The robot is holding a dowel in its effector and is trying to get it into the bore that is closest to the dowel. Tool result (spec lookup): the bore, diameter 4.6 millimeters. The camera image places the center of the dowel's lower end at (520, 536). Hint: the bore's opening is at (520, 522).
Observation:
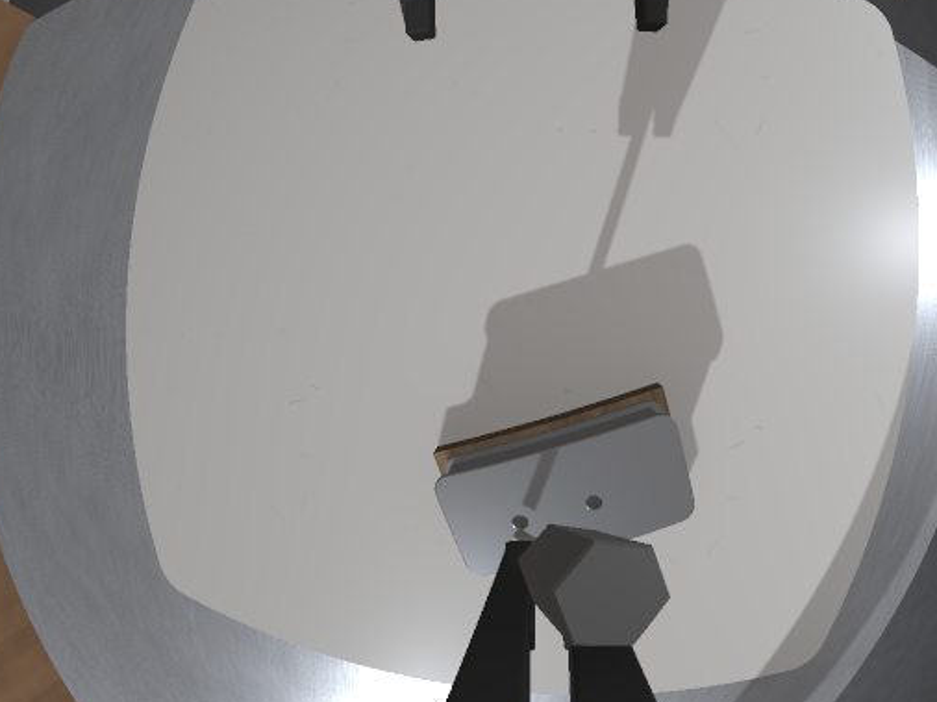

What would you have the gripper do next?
Tilt the dowel's rear end 11° left and 25° away from the camera, pivoting on its leading end. Move the dowel 2.6 mm towards the camera. Then guide it straight in.
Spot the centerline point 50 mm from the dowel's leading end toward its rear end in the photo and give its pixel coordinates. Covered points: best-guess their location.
(571, 570)
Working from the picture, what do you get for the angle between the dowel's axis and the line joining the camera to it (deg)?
13°
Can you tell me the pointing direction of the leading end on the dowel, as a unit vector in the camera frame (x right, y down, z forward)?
[-0.22, 0.39, 0.89]
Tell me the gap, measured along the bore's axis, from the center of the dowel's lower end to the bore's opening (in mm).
3.8 mm
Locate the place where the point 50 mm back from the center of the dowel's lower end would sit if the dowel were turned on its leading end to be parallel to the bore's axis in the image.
(508, 664)
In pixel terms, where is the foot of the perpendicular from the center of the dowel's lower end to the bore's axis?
(519, 528)
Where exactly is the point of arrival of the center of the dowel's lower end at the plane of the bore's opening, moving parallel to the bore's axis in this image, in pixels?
(521, 530)
